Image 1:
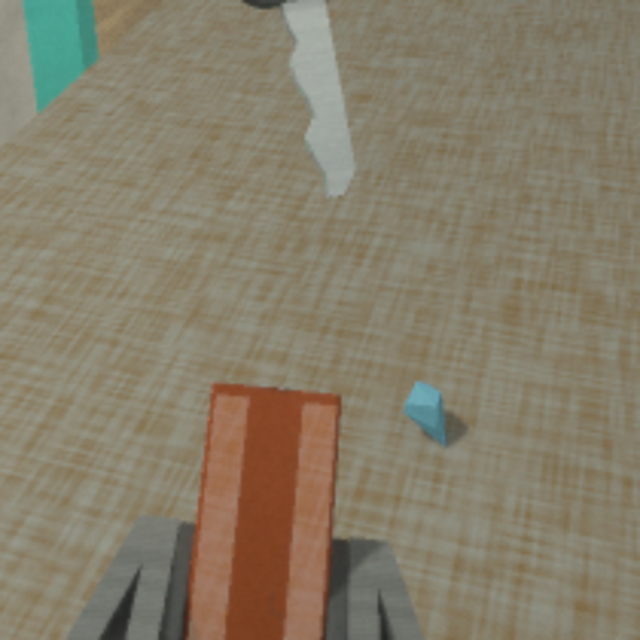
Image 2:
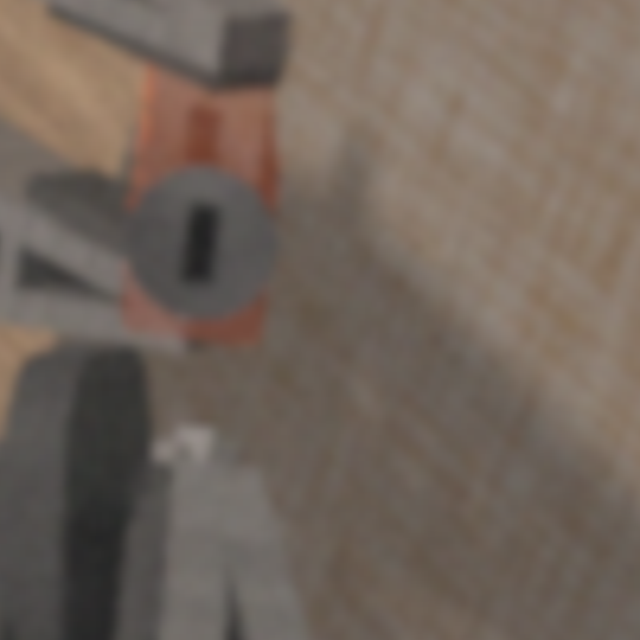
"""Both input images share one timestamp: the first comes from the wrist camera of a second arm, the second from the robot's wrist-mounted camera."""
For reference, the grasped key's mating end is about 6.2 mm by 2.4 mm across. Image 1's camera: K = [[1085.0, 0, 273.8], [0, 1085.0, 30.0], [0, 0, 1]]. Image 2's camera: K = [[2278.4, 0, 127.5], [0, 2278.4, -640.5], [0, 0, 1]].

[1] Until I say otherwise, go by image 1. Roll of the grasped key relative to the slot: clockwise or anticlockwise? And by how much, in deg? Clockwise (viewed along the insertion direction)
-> 8 degrees anticlockwise
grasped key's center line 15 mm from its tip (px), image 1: (315, 85)
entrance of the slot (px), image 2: (200, 243)
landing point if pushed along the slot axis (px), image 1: (319, 401)
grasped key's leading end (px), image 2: (222, 457)
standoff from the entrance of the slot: 25.8 mm
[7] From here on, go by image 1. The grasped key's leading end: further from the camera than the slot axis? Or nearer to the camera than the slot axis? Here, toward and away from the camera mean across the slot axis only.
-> further
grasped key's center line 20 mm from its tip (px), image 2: (151, 496)
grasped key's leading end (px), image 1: (335, 196)
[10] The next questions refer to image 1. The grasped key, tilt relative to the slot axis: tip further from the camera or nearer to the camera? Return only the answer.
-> further
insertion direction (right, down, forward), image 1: [-0.10, 0.90, -0.43]
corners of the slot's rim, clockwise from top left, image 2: (188, 200), (221, 204), (212, 286), (179, 282)
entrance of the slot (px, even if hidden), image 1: (276, 394)
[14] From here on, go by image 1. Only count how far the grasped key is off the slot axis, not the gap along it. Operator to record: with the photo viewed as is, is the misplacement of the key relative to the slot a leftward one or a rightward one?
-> Rightward
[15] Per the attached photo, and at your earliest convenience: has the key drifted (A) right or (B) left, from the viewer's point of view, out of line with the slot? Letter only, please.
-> A
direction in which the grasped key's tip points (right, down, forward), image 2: [0.25, 0.32, 0.91]
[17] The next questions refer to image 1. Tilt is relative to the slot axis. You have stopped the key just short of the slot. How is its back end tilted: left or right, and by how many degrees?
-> Left, 15°
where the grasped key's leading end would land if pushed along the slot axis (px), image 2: (220, 313)
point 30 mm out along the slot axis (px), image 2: (200, 401)
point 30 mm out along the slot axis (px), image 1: (298, 157)
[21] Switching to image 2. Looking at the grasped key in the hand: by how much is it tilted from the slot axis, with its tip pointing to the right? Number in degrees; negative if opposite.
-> 13
